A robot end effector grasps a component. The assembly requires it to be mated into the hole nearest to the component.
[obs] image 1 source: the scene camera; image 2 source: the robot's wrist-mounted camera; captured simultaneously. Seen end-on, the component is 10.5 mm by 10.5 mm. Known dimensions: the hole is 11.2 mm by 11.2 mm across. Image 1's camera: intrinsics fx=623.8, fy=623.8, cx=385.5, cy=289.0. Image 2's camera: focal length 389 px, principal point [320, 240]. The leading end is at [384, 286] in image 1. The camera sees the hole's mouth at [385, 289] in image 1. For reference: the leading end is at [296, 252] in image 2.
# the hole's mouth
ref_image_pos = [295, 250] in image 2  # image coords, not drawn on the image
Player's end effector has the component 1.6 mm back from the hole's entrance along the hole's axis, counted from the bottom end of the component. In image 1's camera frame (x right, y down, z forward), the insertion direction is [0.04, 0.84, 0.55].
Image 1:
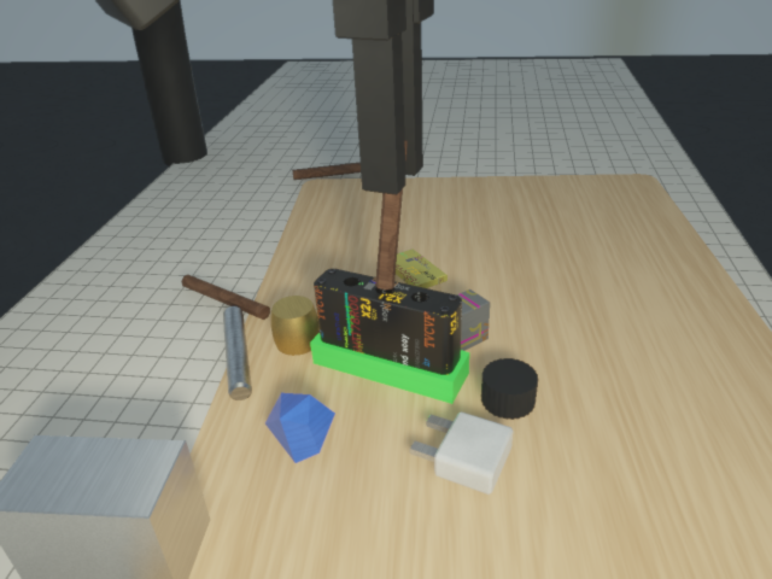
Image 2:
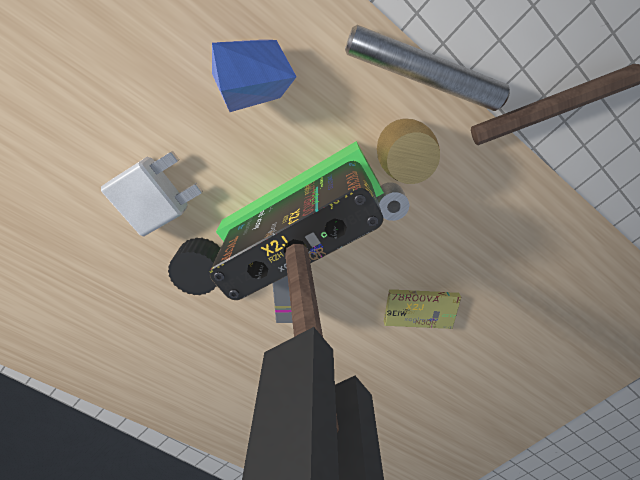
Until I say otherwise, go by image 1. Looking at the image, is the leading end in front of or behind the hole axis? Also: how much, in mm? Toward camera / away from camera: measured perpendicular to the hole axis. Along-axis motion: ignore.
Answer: behind, 0.7 mm

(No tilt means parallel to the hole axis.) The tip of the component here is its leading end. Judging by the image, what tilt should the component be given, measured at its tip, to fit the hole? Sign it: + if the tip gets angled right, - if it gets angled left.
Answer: 7°

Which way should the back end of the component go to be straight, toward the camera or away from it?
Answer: Toward the camera, by 14°.

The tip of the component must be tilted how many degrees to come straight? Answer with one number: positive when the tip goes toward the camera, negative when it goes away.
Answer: -14°

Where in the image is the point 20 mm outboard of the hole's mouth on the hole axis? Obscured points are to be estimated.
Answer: [383, 260]

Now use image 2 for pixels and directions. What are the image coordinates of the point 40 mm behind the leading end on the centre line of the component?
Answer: [305, 318]

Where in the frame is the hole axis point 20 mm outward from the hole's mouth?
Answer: [293, 272]

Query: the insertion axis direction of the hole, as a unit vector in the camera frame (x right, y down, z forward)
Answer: [0.00, -0.47, 0.88]

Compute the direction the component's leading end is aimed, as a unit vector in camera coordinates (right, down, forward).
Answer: [-0.14, -0.66, 0.74]

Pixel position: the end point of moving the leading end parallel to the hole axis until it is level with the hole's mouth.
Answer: [296, 250]

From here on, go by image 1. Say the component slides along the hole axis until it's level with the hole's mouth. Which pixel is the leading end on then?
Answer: [384, 288]

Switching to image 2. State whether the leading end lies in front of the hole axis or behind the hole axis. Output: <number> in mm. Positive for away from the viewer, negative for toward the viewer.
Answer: +0.2

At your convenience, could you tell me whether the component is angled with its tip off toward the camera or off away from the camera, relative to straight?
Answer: Toward

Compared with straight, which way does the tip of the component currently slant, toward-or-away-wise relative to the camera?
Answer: Toward the camera
